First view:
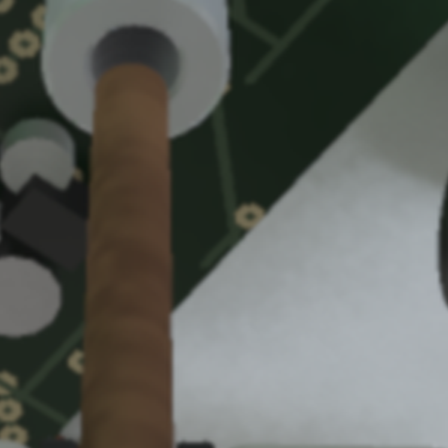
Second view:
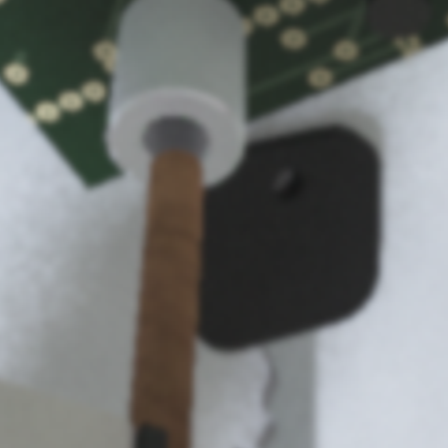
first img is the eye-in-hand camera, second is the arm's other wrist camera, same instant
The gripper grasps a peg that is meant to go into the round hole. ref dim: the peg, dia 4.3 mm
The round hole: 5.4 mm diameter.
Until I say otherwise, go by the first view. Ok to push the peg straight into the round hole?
Yes. It's lined up and straight, so push it straight in.
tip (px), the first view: (131, 95)
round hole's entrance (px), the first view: (135, 67)
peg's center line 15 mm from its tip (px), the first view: (129, 252)
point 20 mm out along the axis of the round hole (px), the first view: (133, 277)
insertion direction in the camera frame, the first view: [0.02, -0.39, 0.92]
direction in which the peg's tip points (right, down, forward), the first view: [0.02, -0.39, 0.92]
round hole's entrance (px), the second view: (175, 143)
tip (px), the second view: (176, 169)
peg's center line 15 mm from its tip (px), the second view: (167, 314)
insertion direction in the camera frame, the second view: [0.05, -0.56, 0.83]
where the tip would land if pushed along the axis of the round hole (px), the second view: (178, 144)
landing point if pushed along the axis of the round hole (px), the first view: (131, 67)
